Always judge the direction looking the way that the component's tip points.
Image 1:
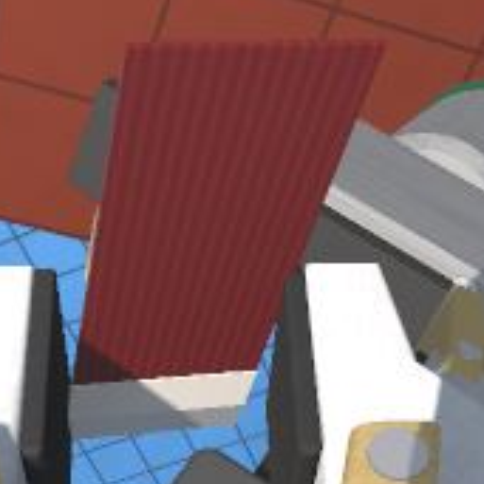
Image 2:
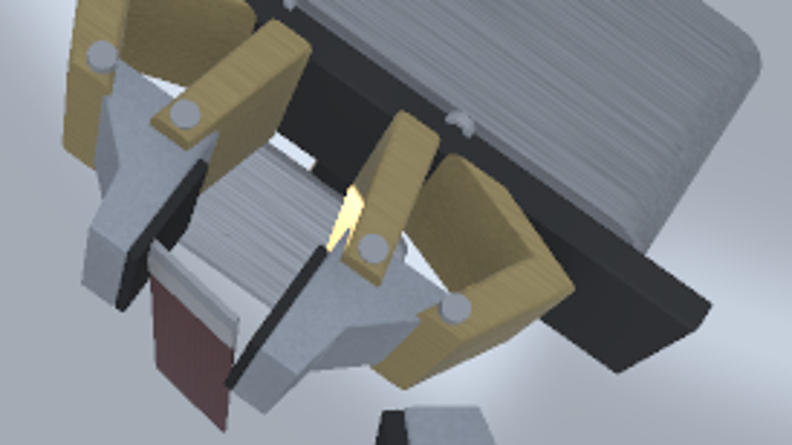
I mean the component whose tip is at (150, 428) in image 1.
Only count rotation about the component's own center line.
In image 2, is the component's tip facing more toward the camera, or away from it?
Toward
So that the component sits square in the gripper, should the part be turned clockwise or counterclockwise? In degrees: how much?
Clockwise, 11°
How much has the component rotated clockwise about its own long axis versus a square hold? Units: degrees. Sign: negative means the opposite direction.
-11
